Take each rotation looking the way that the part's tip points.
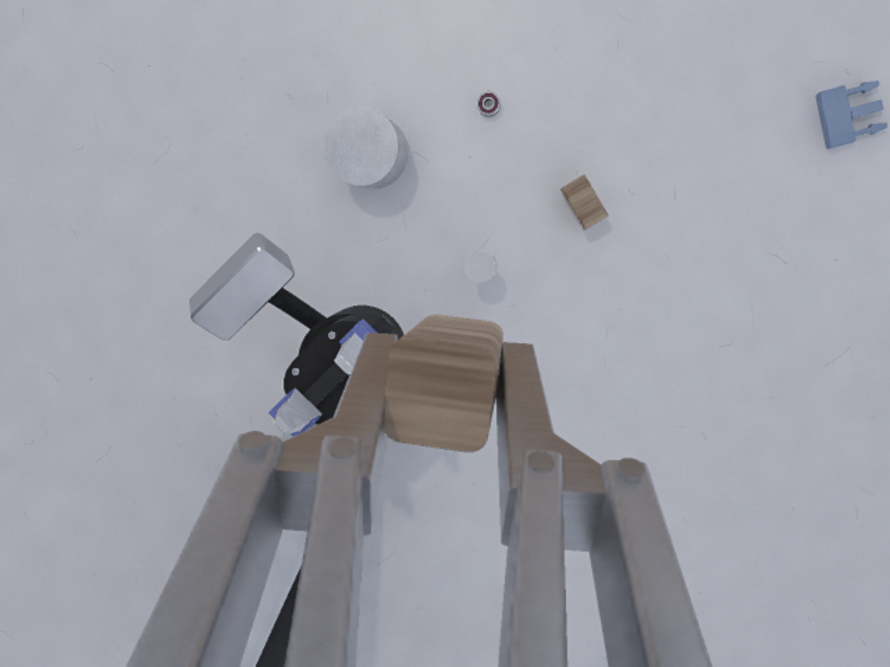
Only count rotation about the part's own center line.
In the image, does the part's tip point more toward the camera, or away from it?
Away
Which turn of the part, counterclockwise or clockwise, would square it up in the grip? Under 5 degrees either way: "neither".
neither
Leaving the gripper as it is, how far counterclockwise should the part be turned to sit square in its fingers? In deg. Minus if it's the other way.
2.3
